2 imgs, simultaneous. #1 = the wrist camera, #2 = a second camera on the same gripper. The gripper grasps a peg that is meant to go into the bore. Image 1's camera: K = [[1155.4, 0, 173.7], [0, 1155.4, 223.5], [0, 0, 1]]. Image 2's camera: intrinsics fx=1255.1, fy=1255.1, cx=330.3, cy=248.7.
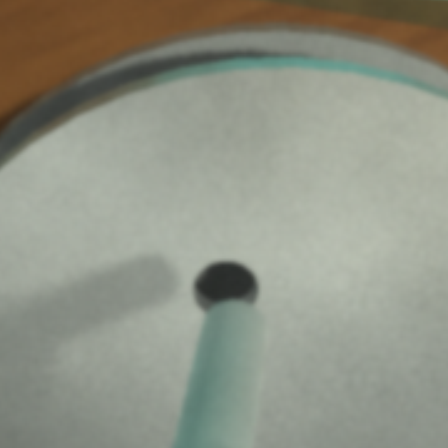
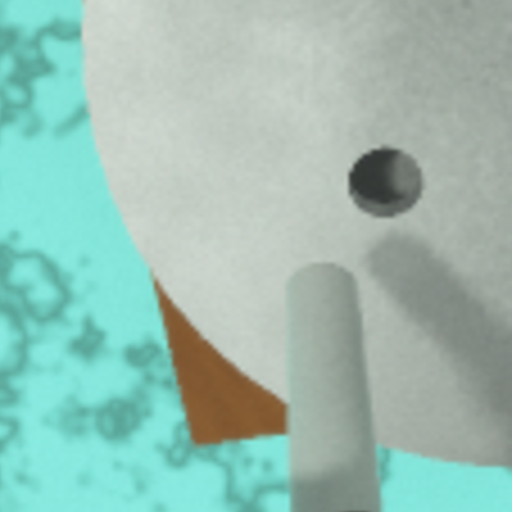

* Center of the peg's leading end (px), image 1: (235, 329)
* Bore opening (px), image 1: (225, 290)
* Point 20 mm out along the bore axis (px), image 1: (231, 361)
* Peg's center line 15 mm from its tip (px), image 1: (222, 395)
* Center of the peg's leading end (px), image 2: (322, 293)
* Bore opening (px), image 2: (385, 183)
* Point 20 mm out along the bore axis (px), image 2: (392, 249)
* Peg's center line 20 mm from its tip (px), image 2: (329, 409)
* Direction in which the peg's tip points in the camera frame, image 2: [-0.04, -0.55, 0.83]
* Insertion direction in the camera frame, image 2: [0.00, -0.43, 0.90]
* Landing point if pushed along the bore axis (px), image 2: (323, 202)
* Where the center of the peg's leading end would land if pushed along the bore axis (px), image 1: (226, 238)
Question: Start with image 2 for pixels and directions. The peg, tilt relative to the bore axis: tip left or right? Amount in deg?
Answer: Left, 2°
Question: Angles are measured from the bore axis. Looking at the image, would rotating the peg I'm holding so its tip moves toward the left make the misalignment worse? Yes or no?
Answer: Yes
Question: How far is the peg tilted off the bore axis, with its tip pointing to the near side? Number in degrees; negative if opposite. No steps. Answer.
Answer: 8
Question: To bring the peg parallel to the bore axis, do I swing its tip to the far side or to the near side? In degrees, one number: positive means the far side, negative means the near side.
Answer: 8
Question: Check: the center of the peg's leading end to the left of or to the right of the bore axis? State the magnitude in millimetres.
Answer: Left, 8.3 mm
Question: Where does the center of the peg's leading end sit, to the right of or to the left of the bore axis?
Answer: Left
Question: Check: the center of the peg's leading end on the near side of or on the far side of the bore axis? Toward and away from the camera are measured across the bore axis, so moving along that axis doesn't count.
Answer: Far side
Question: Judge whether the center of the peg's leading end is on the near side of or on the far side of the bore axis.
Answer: Far side
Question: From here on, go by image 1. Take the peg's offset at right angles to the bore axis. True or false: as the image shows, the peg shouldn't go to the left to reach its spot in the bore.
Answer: False
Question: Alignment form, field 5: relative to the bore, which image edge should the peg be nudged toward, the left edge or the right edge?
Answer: Left edge
